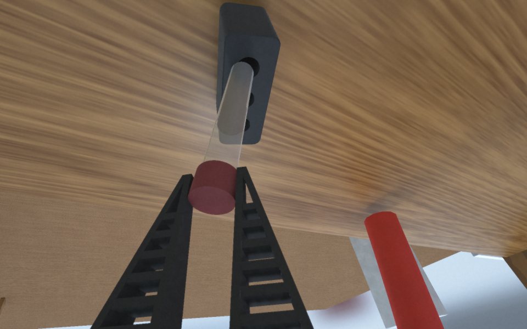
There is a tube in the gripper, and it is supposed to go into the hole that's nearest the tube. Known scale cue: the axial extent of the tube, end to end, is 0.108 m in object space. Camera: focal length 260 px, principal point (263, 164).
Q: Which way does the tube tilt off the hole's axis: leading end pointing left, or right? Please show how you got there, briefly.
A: Leading end at (242, 72)
50 mm back along its center line: (232, 115)
If it were straight, that would be at (252, 119)
The difference has a component of 18.7 px left
At about 1.82 px/mm, that's 18.7 / 1.82 = 10.3 mm
Its rear end leans asin(10.3 / 50) = 12° that way, so its leading end points right
So: Right
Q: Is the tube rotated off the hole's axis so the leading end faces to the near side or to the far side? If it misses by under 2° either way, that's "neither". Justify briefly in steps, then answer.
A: Leading end at (242, 72)
50 mm back along its center line: (232, 115)
If it were straight, that would be at (252, 119)
The difference has a component of 7.7 px to the near side
At about 1.43 px/mm, that's 7.7 / 1.43 = 5.4 mm
Its rear end leans asin(5.4 / 50) = 6° that way, so its leading end points to the far side
So: Far side
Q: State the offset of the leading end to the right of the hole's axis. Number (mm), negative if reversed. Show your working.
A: Leading end at (242, 72), hole at (248, 68)
Gap along the axis ≈ 1.7 mm
Pushed straight in, it lands at (242, 70)
Its miss has a component of 6.4 px left
Scale that way ≈ 1.47 px/mm
Offset = 6.4 / 1.47 = 4.4 mm
So: -4.4
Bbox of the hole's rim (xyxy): [236, 57, 259, 78]
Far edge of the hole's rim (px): (250, 78)
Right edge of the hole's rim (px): (259, 65)
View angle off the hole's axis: 30°
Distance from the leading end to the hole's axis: 4.4 mm
